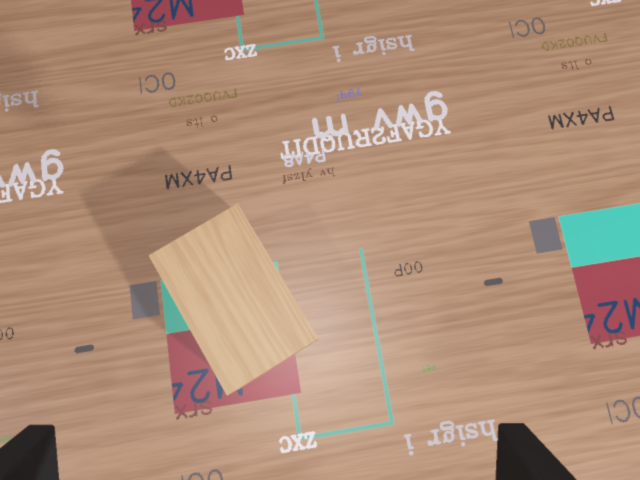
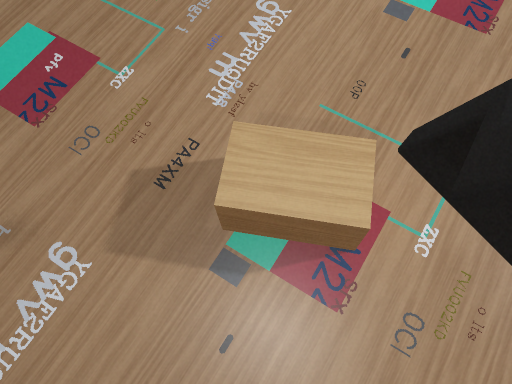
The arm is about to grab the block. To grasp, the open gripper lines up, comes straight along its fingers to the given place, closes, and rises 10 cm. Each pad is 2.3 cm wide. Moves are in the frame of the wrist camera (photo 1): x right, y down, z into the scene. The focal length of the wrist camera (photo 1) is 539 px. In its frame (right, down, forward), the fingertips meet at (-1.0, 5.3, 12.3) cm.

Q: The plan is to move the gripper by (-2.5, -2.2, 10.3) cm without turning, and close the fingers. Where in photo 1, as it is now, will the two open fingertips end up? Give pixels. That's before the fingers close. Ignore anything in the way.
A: (117, 313) and (355, 312)

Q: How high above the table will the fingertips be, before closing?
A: 3.7 cm

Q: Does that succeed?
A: No

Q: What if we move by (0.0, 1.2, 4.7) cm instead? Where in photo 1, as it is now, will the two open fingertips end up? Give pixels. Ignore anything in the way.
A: (131, 444) and (448, 443)
